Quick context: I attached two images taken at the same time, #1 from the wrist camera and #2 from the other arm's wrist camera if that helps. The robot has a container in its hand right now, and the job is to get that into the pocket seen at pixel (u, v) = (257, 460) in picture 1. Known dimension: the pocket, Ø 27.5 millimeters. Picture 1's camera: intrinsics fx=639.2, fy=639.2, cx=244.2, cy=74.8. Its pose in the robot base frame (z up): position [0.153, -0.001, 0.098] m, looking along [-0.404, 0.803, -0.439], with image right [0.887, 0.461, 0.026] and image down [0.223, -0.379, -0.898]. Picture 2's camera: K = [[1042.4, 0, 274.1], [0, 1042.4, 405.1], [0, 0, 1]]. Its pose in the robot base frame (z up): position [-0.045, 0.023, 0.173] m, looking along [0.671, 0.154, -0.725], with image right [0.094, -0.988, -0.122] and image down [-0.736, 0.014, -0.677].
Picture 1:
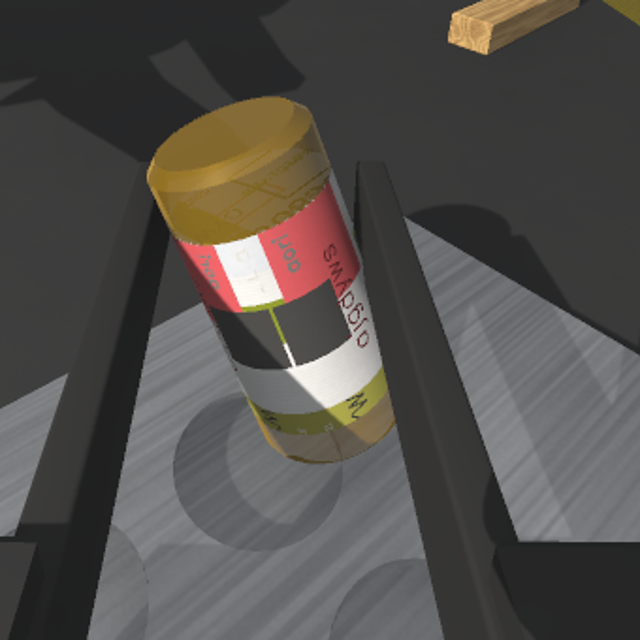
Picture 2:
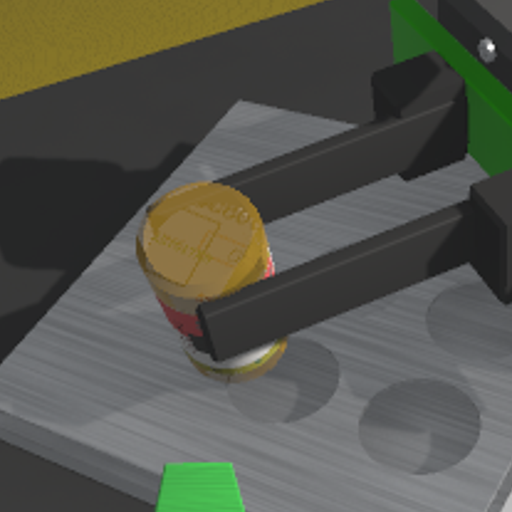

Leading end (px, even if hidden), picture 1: (335, 402)
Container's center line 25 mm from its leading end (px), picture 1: (285, 281)
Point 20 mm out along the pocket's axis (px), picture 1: (256, 369)
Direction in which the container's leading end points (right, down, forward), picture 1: [0.35, 0.90, 0.27]
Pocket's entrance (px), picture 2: (282, 378)
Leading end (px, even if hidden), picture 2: (236, 336)
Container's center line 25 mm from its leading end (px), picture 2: (219, 292)
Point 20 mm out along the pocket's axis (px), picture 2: (269, 320)
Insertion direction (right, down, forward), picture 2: [0.16, 0.63, 0.76]
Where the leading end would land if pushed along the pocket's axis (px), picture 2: (241, 352)
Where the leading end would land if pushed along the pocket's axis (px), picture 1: (334, 427)

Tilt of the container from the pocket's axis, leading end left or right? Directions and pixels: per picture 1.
Right

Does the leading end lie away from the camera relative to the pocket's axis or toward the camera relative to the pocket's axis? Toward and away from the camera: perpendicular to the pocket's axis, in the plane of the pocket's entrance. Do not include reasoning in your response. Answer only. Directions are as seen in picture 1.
Away

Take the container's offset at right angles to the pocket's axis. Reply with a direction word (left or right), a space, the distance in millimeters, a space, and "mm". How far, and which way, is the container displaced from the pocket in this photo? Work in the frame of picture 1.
right 12.5 mm

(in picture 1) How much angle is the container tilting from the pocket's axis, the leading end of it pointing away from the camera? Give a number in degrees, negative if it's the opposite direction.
-4.2

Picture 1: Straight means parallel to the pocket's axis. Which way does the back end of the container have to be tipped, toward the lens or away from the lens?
Toward the lens
